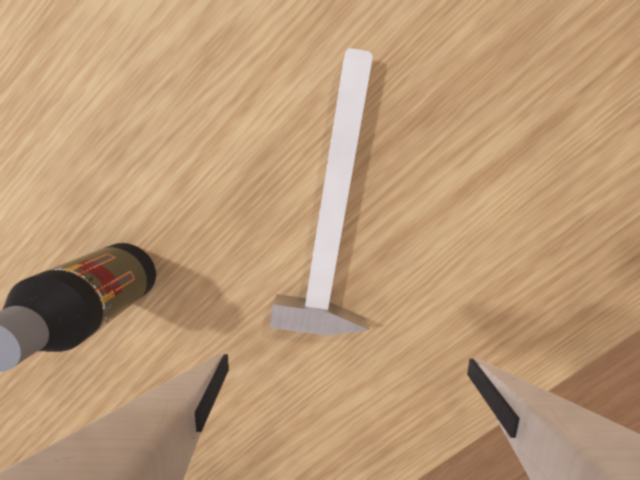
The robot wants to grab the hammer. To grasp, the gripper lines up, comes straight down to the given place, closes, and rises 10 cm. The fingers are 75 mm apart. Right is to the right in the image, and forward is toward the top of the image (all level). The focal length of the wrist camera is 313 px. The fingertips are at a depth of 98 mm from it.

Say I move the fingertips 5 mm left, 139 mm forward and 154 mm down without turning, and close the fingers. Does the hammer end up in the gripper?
No.
